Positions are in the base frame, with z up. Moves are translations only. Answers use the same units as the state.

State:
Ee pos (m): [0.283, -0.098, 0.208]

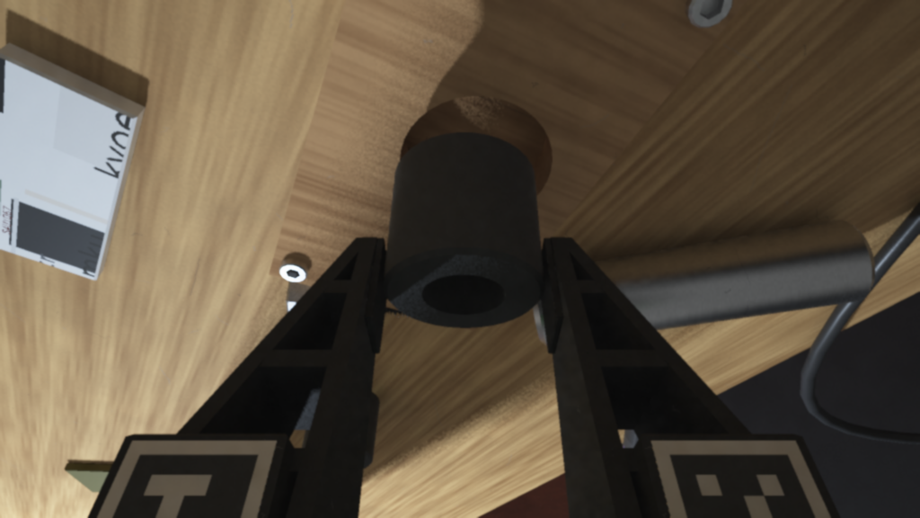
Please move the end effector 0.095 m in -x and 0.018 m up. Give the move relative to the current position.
[-0.095, 0.000, 0.018]
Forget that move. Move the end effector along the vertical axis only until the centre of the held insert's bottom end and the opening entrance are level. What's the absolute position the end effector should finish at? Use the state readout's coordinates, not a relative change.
[0.283, -0.098, 0.202]
